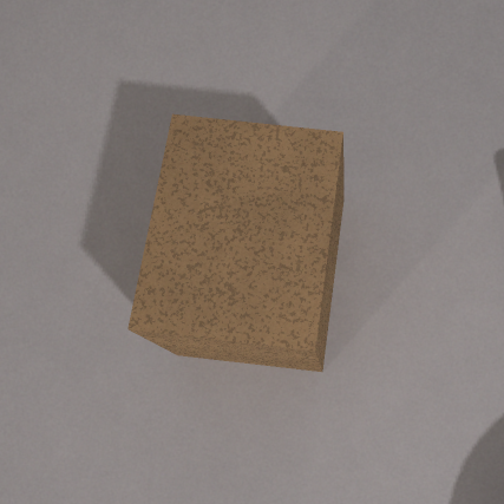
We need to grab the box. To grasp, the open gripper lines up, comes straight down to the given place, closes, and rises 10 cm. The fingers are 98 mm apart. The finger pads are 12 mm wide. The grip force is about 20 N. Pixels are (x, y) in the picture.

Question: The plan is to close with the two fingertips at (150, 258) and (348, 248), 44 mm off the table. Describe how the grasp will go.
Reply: It's held firmly, and lifts cleanly.
